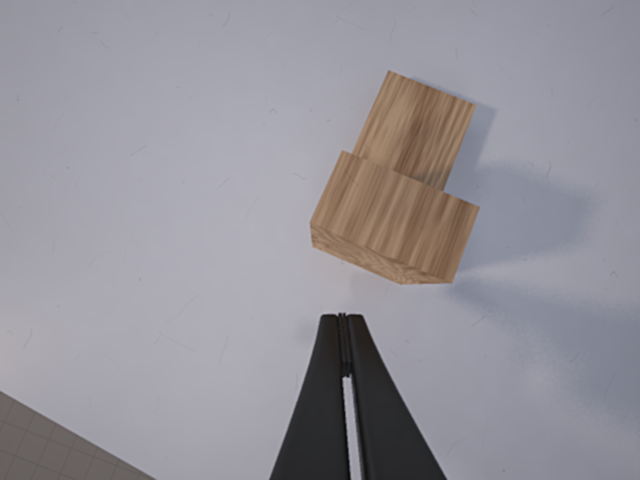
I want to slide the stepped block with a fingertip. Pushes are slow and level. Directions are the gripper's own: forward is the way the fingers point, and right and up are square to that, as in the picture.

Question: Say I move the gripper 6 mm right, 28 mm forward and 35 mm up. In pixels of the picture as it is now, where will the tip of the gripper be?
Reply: [354, 209]

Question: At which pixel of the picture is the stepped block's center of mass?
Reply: [387, 200]

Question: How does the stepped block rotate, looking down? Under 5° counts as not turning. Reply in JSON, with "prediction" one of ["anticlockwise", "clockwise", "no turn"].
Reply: {"prediction": "clockwise"}
